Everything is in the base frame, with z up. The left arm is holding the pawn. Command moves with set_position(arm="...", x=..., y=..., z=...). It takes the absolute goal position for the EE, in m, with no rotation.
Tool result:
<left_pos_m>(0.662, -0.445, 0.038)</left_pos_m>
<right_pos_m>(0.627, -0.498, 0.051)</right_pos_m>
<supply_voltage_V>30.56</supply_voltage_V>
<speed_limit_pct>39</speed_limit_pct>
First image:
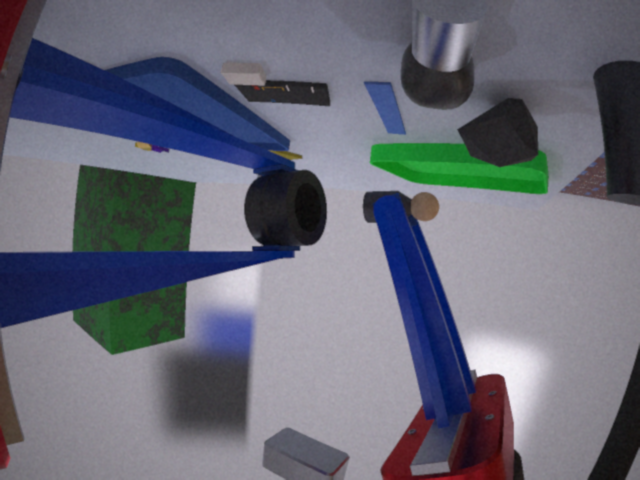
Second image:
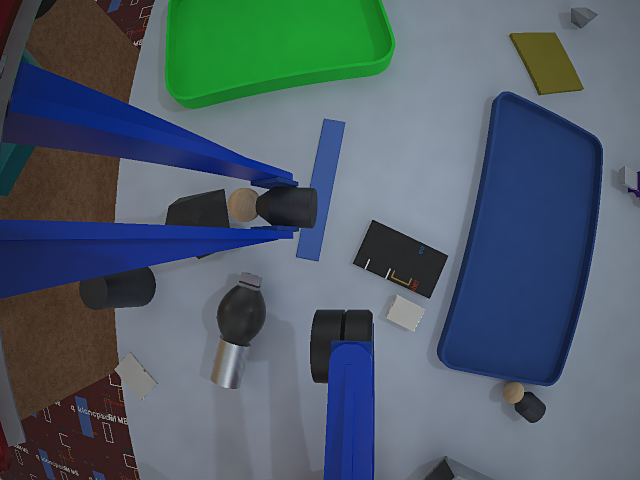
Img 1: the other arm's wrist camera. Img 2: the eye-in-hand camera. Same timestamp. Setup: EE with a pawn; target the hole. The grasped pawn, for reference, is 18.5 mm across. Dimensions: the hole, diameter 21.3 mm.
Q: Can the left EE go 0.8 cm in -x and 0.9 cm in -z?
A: set_position(arm="left", x=0.654, y=-0.445, z=0.029)
